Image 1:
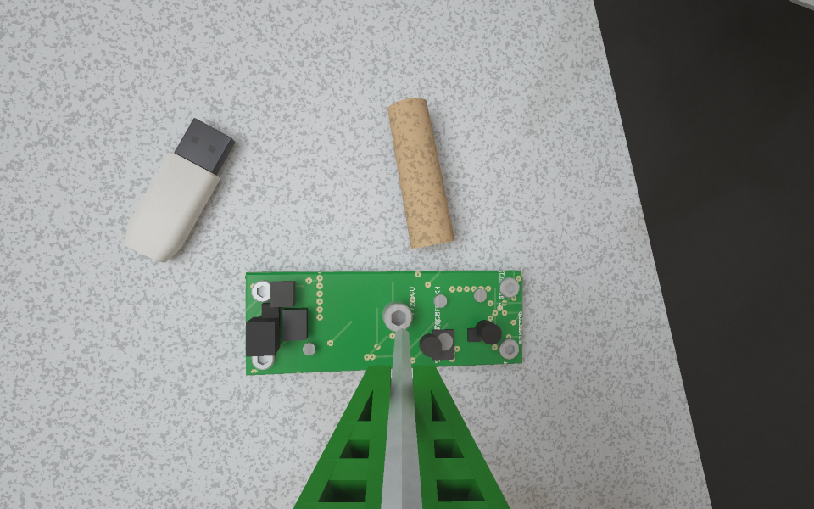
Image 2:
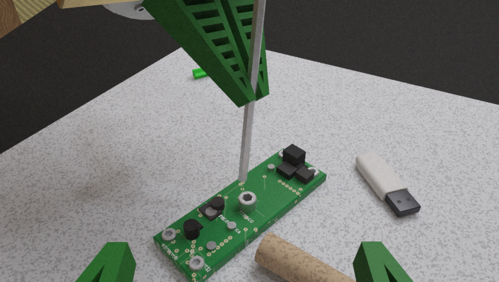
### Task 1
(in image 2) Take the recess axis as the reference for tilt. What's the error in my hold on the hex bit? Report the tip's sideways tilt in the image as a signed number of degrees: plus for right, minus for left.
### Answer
-6°
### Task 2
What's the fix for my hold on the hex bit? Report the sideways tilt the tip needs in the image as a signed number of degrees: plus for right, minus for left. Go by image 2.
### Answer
6°
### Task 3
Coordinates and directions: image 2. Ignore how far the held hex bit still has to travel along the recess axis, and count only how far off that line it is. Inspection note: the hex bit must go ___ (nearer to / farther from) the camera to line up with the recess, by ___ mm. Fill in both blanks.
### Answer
Nearer to, 2.6 mm
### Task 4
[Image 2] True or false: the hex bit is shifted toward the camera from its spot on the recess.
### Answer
False
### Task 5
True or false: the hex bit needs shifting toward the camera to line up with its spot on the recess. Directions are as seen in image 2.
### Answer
True
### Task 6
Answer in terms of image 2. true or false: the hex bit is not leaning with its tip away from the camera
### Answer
true
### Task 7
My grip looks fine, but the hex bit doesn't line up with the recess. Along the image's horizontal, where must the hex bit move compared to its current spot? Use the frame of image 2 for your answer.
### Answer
To the right of it.
